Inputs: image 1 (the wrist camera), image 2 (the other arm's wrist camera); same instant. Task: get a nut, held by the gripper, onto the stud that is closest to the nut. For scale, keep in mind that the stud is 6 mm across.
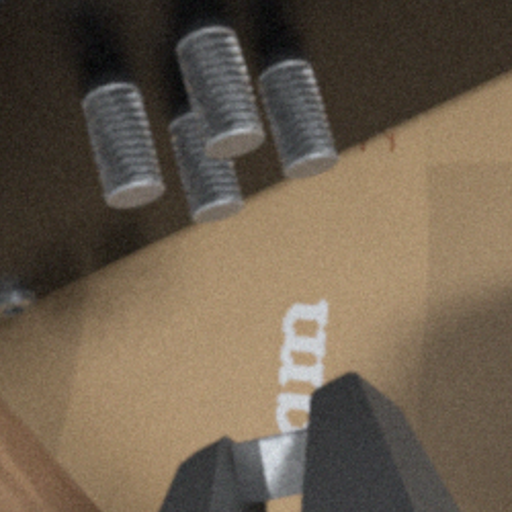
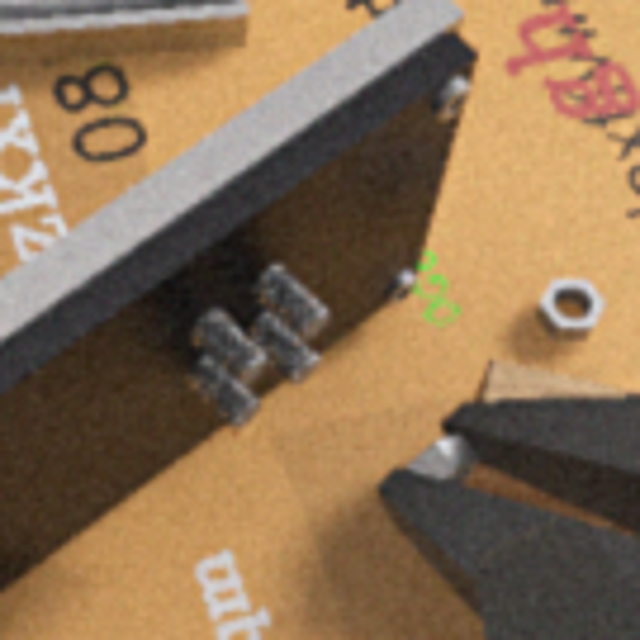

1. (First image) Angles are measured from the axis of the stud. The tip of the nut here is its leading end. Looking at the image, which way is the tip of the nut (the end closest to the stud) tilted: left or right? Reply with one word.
right
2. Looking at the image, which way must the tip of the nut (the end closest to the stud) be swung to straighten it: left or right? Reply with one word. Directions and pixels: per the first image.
left
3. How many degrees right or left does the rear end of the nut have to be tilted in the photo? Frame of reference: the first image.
3.8° right.
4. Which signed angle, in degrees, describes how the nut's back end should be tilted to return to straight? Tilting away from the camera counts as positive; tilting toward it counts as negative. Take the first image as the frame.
-6.5°
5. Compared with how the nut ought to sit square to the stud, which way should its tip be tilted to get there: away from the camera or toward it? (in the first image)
Away from the camera
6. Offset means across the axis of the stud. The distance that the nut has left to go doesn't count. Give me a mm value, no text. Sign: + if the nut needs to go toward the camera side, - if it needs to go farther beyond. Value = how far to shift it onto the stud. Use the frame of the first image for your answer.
1
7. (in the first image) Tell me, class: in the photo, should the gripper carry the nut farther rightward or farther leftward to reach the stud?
It should carry it farther rightward.
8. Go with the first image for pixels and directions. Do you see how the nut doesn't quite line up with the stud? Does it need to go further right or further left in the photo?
It needs to go further right.
